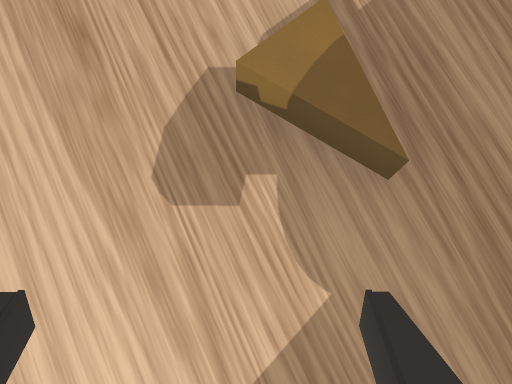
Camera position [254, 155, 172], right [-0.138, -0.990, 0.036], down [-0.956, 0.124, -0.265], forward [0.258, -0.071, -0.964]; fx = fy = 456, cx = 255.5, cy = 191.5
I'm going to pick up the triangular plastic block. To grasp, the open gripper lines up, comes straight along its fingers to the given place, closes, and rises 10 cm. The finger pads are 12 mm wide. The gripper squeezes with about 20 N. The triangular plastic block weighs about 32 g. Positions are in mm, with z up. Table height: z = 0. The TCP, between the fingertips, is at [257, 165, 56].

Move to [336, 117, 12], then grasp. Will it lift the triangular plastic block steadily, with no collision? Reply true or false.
true

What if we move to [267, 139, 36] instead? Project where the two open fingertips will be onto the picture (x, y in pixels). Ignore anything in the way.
[150, 261] and [422, 261]

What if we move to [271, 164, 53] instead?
[38, 252] and [352, 252]

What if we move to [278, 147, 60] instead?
[95, 212] and [418, 214]

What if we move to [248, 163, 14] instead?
[91, 338] and [338, 337]

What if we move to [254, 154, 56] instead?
[76, 313] and [405, 312]
